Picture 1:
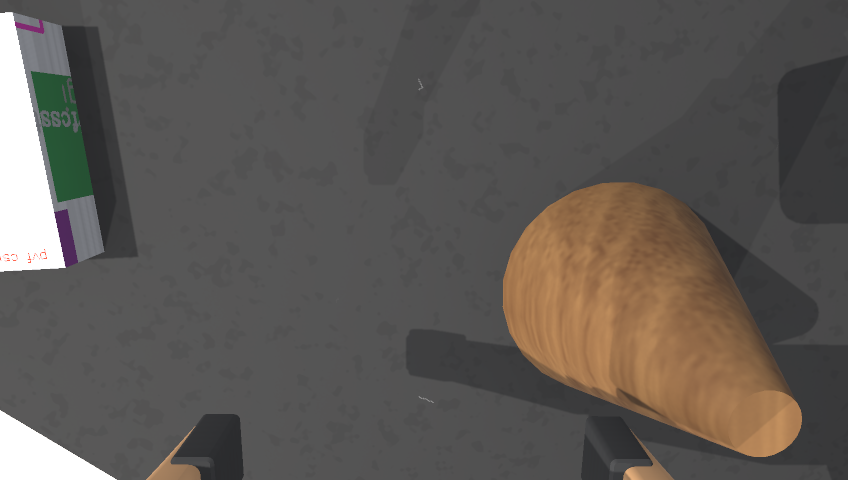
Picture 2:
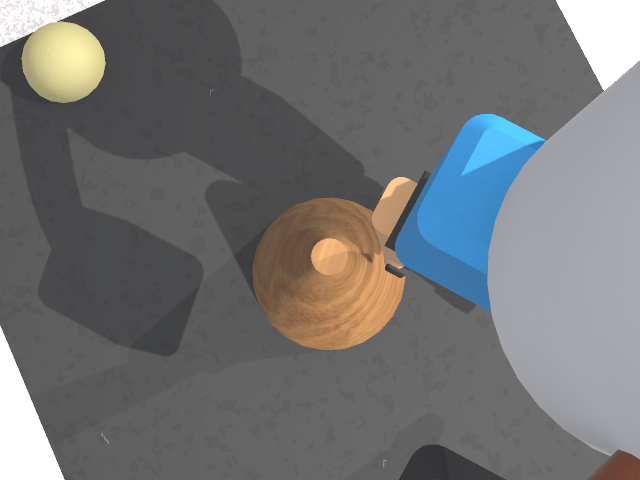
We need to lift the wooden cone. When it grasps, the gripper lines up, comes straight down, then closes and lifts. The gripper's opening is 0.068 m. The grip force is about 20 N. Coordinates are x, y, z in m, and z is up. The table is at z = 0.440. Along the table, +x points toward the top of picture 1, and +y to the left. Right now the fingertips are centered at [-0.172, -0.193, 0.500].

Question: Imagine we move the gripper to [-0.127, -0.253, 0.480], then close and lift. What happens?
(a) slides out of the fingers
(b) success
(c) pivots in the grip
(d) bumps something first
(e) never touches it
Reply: e

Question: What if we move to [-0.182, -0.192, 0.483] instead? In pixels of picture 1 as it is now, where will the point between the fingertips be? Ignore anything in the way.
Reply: [411, 439]

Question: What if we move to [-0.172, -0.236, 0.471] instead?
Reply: [584, 377]
